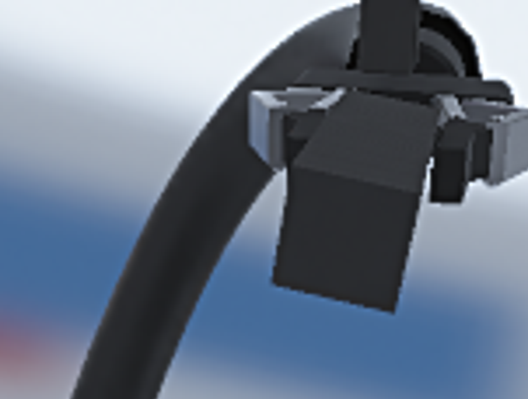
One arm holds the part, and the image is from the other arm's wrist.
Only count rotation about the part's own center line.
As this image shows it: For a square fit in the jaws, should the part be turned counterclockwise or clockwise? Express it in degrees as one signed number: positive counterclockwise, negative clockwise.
9

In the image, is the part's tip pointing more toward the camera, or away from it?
toward

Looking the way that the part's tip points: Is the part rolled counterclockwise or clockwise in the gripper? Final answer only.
counterclockwise

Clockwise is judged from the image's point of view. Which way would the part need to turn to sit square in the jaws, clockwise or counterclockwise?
counterclockwise

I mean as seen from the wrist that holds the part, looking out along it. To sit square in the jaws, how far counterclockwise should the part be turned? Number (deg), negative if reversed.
-9
